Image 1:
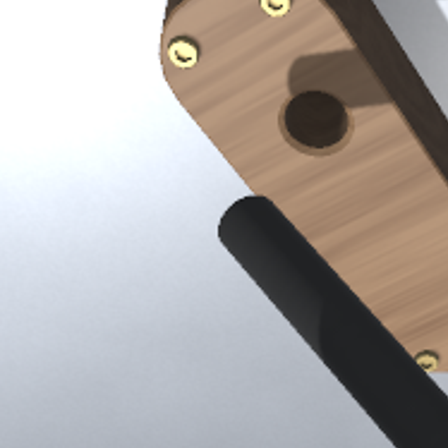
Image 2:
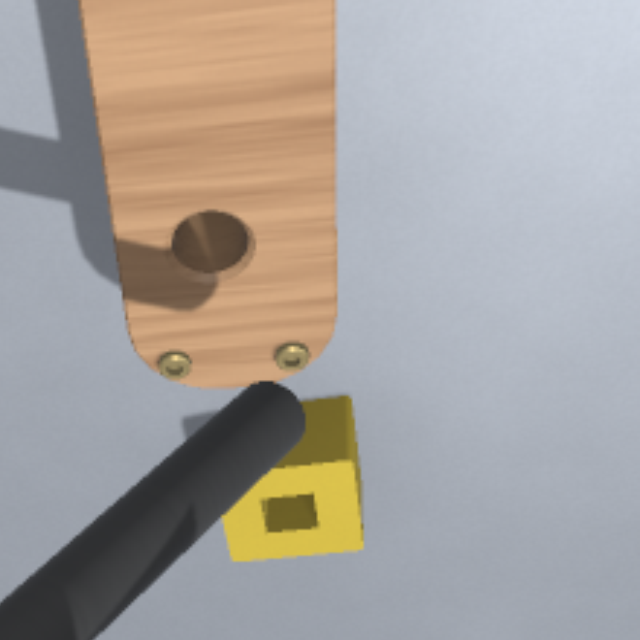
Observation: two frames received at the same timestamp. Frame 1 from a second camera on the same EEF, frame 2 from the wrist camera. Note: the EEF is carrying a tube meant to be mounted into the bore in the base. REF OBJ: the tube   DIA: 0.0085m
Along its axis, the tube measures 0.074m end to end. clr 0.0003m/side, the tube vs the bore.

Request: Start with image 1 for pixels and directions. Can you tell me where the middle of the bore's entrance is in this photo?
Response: x=316, y=123

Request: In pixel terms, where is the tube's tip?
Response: x=247, y=223

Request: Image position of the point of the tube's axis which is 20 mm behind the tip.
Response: x=330, y=317

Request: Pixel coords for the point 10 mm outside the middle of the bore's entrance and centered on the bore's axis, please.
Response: x=315, y=163

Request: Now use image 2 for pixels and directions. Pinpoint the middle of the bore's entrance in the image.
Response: x=209, y=247

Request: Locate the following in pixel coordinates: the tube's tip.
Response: x=270, y=417

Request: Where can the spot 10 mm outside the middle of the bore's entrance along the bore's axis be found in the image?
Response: x=206, y=306

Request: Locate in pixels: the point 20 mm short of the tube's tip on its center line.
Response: x=184, y=496

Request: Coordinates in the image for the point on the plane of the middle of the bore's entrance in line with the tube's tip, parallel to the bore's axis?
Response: x=272, y=271

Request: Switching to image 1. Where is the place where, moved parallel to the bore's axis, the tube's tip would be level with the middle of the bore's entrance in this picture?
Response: x=255, y=121

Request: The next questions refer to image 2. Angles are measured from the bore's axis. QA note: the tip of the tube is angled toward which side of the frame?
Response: Right

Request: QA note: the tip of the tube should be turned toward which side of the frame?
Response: Left

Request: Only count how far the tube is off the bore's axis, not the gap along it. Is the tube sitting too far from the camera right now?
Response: Yes

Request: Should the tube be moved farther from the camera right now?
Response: No

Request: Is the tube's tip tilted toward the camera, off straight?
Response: No.

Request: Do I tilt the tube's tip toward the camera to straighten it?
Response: Yes.

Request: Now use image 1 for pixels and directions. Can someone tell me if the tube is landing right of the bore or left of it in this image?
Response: It's landing left of it.

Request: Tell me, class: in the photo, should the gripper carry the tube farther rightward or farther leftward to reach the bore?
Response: It should carry it farther rightward.
